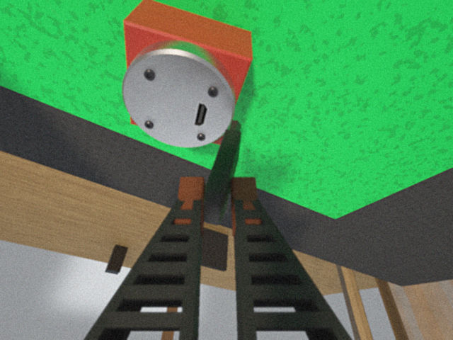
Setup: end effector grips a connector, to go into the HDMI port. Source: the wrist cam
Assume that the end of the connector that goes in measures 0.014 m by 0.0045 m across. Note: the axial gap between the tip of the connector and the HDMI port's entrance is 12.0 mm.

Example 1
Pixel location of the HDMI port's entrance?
(201, 115)
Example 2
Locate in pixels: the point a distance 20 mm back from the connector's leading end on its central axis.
(227, 161)
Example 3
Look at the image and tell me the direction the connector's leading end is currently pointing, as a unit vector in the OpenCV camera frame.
[0.24, -0.73, 0.65]
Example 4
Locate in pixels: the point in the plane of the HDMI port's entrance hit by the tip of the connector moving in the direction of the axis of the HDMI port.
(236, 116)
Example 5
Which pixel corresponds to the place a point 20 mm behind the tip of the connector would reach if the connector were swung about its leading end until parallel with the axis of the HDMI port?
(235, 163)
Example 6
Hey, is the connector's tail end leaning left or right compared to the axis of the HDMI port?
left
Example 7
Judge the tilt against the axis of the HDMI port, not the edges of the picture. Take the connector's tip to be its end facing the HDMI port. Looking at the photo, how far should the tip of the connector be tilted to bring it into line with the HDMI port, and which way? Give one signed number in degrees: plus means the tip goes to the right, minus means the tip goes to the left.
-9.7°
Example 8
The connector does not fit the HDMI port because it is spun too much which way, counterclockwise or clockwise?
counterclockwise
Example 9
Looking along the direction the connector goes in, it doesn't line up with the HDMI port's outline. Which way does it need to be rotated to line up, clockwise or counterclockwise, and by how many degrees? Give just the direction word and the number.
clockwise 14.1
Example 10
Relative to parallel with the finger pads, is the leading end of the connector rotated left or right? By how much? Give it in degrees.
right, 13.7 degrees
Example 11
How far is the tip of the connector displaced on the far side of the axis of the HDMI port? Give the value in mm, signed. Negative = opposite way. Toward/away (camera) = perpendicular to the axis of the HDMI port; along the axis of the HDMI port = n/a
-1.9
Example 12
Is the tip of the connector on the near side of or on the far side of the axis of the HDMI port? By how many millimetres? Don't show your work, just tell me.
near side, 1.9 mm
